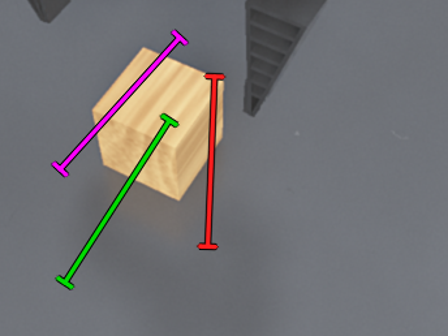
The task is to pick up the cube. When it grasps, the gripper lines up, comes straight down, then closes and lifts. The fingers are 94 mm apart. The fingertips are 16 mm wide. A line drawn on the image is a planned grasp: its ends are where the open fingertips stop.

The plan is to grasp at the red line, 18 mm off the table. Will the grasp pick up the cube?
No
